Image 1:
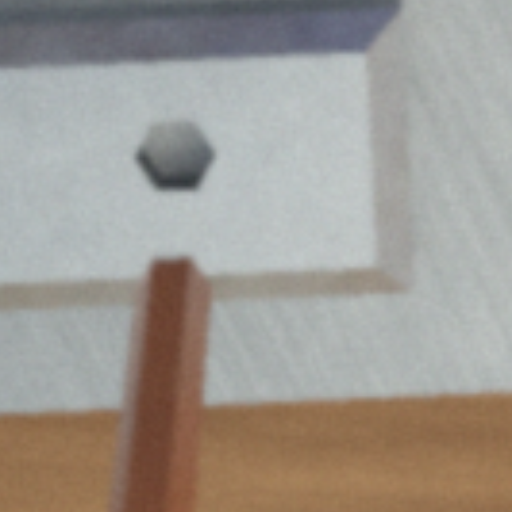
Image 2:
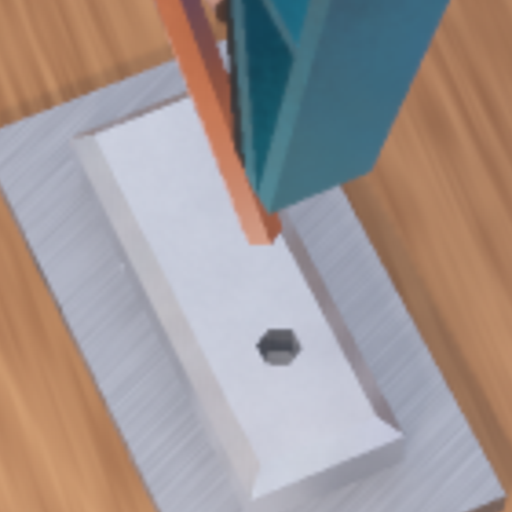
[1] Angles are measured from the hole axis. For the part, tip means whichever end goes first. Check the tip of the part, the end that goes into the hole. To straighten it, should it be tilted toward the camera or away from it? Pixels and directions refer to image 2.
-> Toward the camera
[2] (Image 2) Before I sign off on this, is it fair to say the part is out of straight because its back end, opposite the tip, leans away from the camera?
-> No
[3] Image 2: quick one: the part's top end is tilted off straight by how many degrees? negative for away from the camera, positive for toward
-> +4°
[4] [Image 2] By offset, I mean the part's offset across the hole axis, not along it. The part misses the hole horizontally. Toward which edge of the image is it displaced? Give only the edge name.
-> left
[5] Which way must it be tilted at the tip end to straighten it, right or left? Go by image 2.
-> left
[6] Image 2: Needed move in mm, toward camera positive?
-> -1.6 mm
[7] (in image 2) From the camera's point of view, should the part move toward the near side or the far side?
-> Toward the far side.
